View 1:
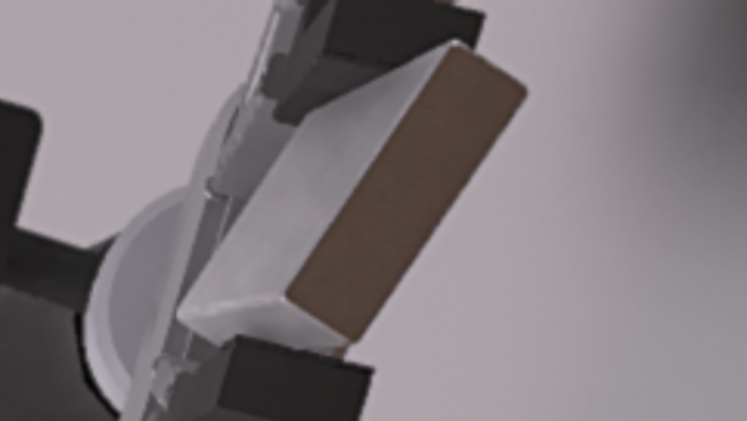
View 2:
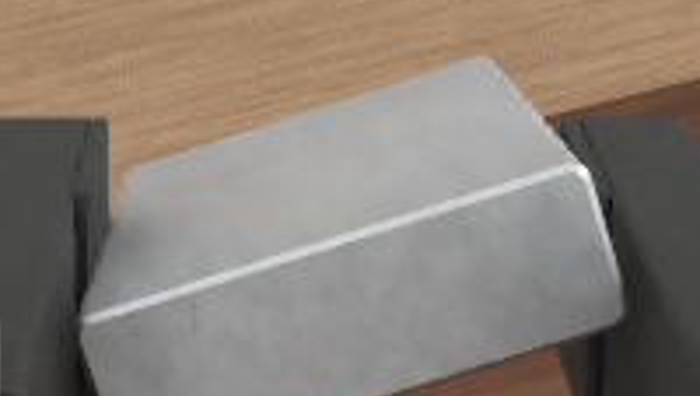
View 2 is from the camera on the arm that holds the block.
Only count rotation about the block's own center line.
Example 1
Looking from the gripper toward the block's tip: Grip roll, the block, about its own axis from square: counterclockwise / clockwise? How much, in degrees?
18° counterclockwise
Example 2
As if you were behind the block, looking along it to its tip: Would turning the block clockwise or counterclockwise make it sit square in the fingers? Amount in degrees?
18° clockwise
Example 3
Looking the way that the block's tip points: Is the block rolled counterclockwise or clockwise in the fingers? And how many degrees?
18° counterclockwise
